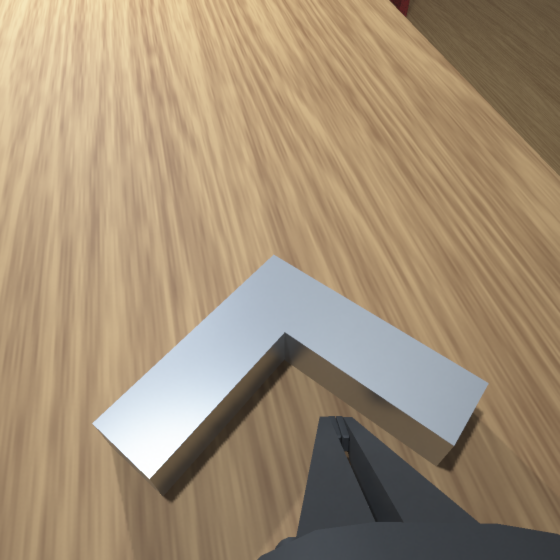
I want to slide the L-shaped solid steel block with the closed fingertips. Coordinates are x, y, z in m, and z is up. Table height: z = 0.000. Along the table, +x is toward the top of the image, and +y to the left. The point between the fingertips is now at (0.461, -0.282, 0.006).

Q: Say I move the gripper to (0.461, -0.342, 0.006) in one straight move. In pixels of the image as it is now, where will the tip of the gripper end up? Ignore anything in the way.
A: (512, 422)

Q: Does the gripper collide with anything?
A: Yes.

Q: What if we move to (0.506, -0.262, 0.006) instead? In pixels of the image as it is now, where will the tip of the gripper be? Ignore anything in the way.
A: (279, 312)

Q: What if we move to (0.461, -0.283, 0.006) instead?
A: (339, 422)

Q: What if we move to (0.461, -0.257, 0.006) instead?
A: (264, 422)

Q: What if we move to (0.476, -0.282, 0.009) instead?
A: (332, 377)

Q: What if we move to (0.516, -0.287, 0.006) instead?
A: (339, 293)
